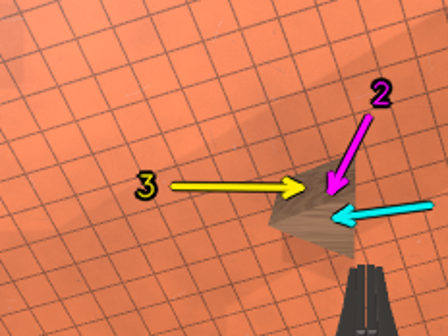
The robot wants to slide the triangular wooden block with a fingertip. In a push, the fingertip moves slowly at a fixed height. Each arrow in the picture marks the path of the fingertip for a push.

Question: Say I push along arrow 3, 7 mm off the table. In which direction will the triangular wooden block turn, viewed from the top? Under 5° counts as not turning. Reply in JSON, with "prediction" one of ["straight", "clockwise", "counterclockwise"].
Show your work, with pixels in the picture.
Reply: The push goes from (173, 186) to (300, 187).
In the picture, it goes mostly right.
The center of mass is at (328, 202). Projected to the push's height, it's at (329, 188).
The push's line passes through the center of mass.
Pushing right, through the center of mass, slides it with almost no turn.
Answer: {"prediction": "straight"}
